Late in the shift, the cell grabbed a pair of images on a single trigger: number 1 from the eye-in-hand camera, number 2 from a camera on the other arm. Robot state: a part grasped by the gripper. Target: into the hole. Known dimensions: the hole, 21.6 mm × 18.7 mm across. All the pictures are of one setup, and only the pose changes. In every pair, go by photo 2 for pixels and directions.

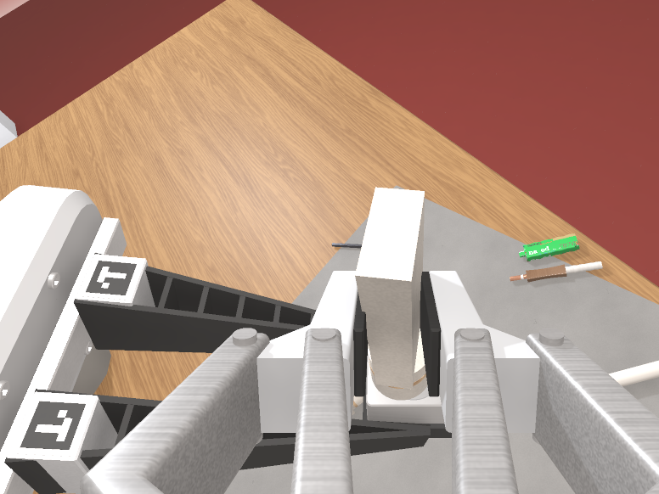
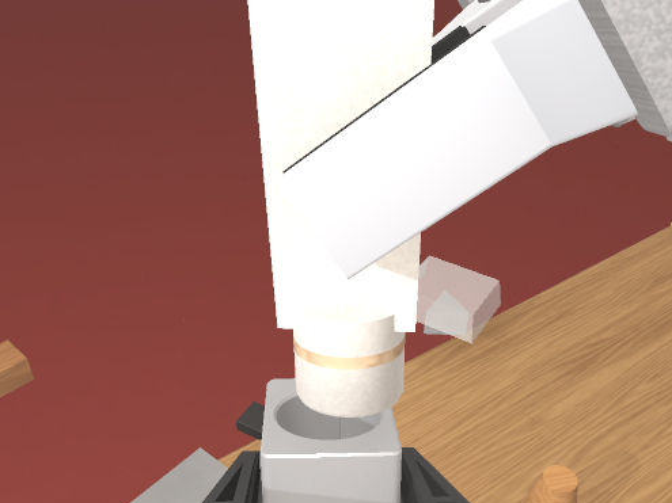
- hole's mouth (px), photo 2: (328, 412)

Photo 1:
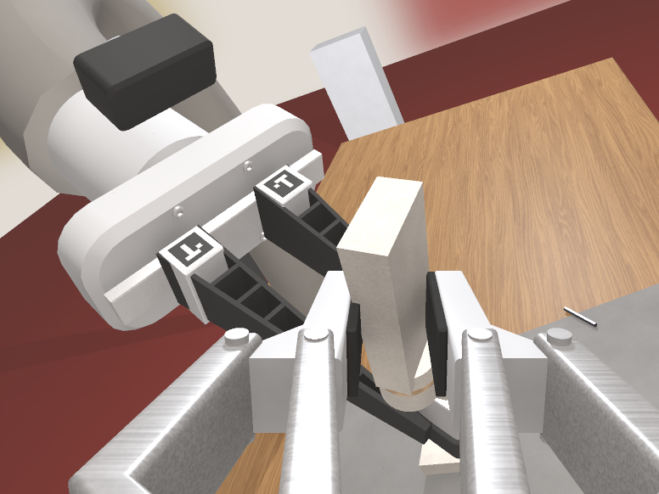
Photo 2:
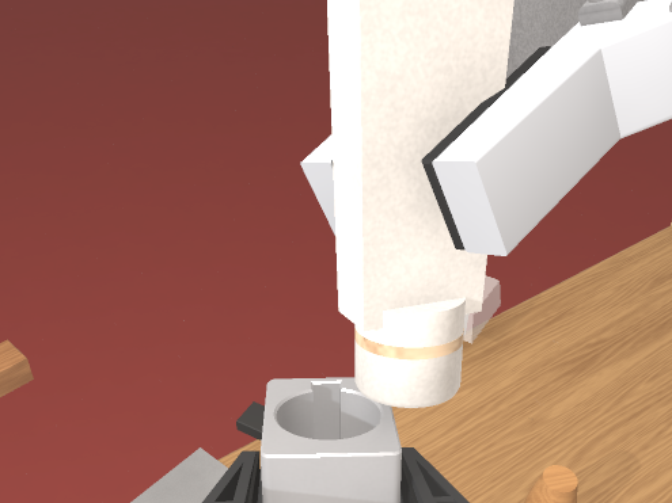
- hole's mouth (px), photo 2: (328, 412)

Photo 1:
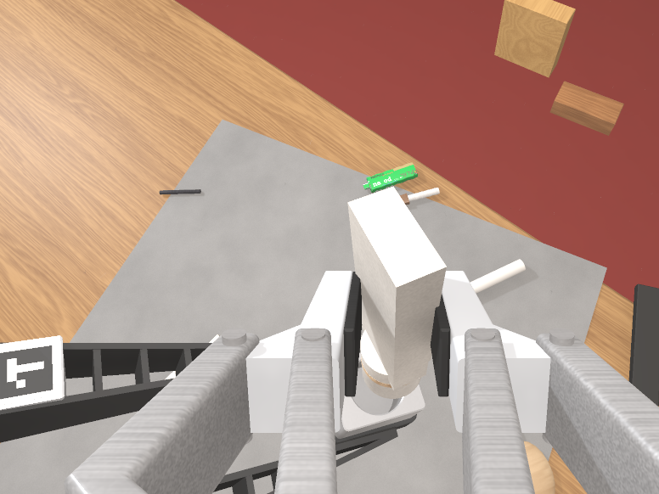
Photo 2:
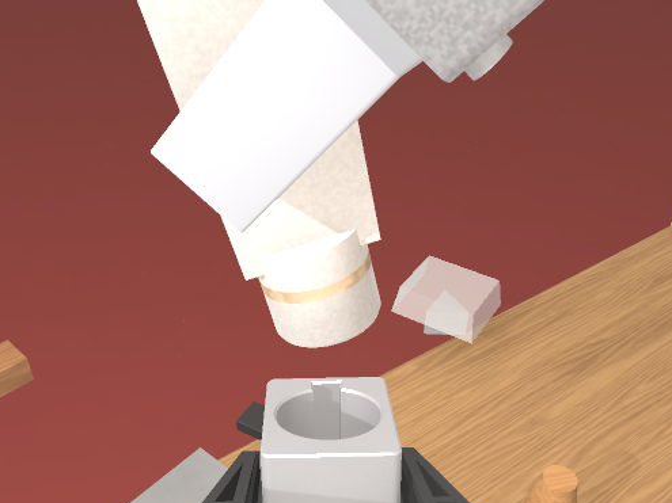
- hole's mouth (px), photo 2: (328, 412)

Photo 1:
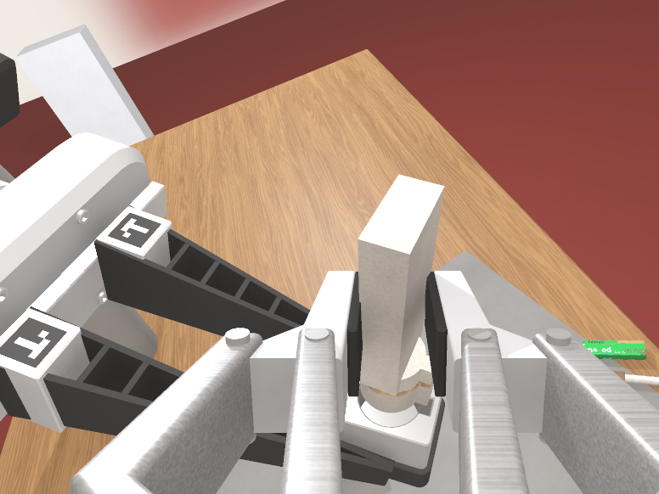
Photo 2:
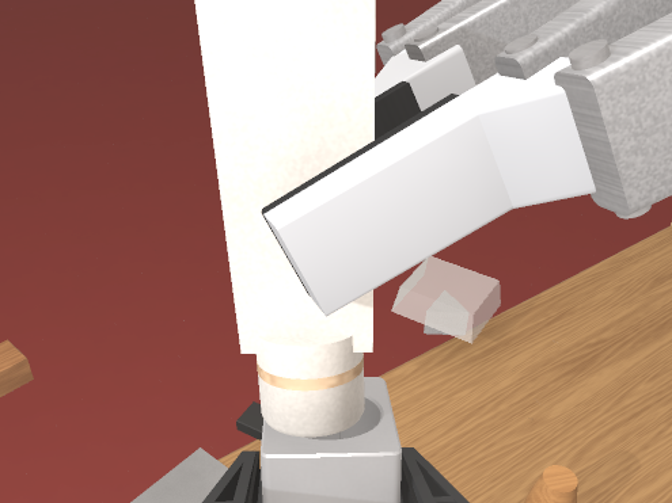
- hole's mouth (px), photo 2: (328, 412)
